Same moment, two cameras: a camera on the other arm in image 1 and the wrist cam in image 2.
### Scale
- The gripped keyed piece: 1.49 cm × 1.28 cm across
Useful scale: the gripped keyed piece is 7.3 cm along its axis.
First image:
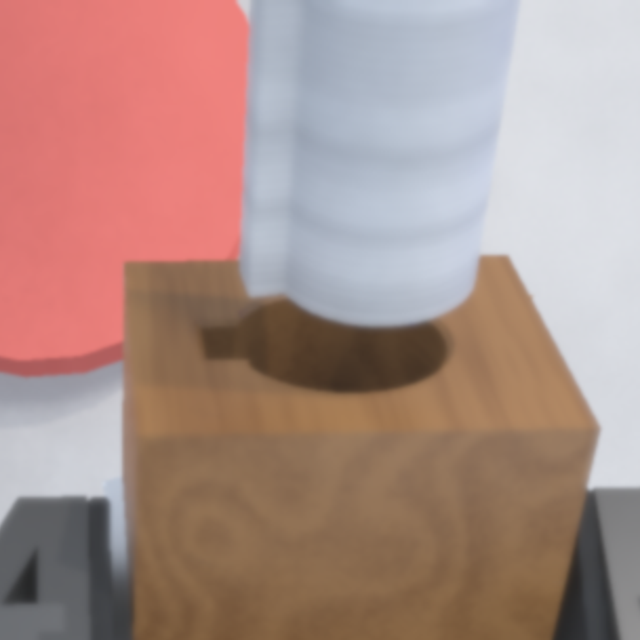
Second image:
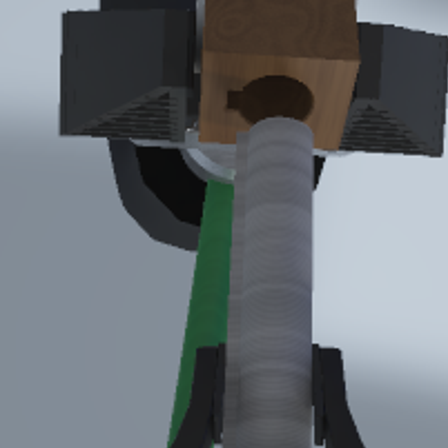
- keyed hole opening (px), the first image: x=339, y=336
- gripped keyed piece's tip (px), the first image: x=373, y=275
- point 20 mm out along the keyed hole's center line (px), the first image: x=370, y=40
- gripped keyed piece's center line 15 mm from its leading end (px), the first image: x=397, y=47
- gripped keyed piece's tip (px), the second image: x=280, y=136
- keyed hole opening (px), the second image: x=275, y=104
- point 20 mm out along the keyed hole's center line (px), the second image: x=276, y=185
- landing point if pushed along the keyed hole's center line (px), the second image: x=280, y=113
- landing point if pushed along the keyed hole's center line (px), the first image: x=363, y=355
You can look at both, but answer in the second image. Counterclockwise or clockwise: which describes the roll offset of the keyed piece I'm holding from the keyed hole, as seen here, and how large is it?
Counterclockwise, 5°.
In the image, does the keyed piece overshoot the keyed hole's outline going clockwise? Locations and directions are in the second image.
No.
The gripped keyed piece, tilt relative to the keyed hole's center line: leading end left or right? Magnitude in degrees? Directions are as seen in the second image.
right, 2 degrees
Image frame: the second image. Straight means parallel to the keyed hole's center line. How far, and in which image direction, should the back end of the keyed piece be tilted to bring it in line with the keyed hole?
2° to the right
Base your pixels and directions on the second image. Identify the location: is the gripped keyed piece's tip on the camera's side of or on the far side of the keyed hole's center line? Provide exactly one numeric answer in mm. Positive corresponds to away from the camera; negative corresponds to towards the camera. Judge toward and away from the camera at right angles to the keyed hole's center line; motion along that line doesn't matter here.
+3
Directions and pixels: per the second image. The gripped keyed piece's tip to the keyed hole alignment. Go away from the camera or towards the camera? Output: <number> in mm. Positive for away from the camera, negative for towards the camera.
-3
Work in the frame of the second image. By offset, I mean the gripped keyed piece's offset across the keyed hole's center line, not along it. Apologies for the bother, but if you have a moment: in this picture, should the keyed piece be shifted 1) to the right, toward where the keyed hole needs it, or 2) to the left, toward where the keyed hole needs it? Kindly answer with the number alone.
2
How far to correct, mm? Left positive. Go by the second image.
1 mm
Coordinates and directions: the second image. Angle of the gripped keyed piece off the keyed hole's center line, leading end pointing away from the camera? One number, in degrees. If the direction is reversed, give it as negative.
-5
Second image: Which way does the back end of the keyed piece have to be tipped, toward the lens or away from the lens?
Toward the lens
